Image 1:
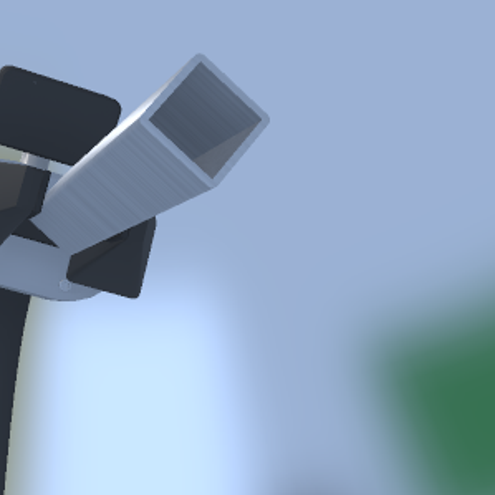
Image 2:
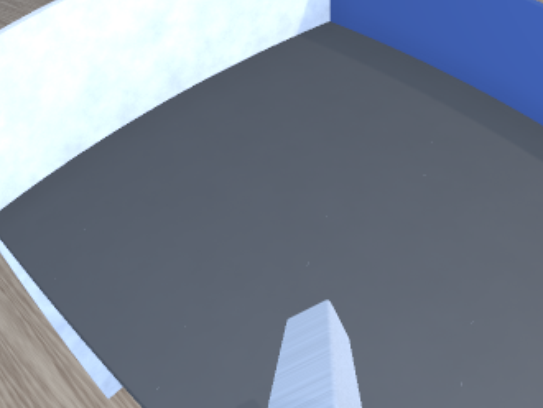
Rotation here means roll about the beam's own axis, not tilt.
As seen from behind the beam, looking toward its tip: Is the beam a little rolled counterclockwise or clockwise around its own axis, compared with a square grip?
counterclockwise

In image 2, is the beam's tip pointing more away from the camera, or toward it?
away

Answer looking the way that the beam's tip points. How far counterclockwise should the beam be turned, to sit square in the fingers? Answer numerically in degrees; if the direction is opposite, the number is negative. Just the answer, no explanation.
-27.0

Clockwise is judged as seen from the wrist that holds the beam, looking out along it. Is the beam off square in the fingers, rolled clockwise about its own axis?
no
